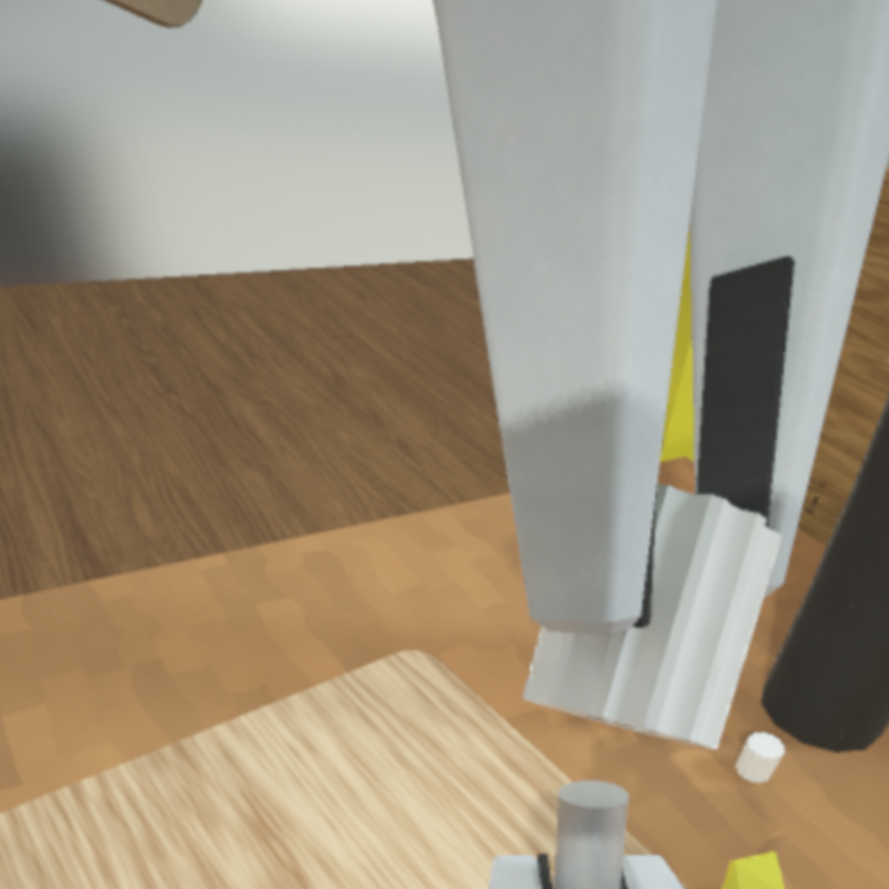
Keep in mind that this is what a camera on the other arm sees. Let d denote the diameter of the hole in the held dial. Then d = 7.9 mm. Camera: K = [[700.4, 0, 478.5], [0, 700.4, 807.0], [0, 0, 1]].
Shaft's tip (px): (593, 793)
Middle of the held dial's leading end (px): (617, 723)
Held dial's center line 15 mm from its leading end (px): (661, 568)
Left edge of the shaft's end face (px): (558, 791)
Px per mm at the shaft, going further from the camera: 3.5
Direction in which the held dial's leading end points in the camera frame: [-0.25, 0.96, 0.14]
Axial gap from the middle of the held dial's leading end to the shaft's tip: 9.4 mm
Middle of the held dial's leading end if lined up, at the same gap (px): (599, 710)
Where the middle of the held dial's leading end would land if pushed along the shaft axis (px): (609, 811)

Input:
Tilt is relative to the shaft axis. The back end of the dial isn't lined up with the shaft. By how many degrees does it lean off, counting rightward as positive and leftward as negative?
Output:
+11.4°

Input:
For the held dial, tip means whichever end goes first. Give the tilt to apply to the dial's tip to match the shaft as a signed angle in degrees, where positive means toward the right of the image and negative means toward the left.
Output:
+11.4°

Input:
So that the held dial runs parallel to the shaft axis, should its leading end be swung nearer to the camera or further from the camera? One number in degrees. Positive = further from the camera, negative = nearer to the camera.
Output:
18.3

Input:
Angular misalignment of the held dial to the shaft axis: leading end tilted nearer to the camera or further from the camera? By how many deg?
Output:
Nearer, 18.3 degrees

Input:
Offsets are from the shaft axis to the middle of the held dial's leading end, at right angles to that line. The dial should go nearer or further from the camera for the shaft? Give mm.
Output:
Further, 4.4 mm.

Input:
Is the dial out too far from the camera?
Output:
No
